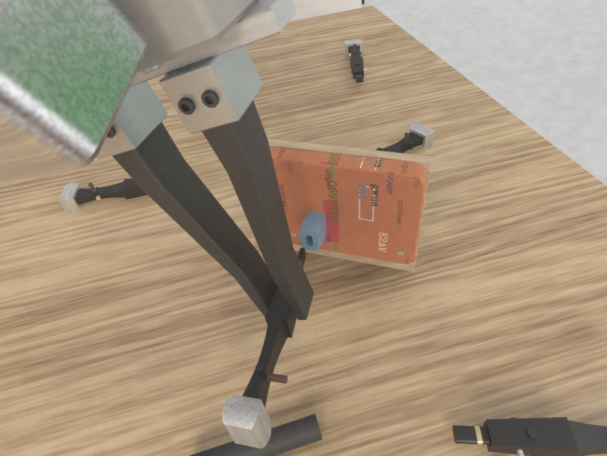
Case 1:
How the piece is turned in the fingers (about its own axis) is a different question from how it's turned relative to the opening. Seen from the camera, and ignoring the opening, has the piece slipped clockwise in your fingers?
Yes

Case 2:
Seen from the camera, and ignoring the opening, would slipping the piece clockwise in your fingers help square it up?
No

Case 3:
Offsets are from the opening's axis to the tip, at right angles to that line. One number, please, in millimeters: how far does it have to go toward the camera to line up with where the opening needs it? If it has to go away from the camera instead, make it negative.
-1.6 mm

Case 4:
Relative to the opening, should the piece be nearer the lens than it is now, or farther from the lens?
Farther

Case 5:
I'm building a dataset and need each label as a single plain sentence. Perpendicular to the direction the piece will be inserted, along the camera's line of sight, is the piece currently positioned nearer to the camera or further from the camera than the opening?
It is positioned nearer to the camera.

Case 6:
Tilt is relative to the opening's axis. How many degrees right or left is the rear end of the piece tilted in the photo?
3.9° right.

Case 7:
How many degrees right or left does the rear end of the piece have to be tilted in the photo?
3.9° left.

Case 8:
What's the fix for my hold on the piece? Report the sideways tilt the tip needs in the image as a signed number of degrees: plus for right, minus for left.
3.9°

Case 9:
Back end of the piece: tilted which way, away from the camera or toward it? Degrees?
Toward the camera, 3.0°
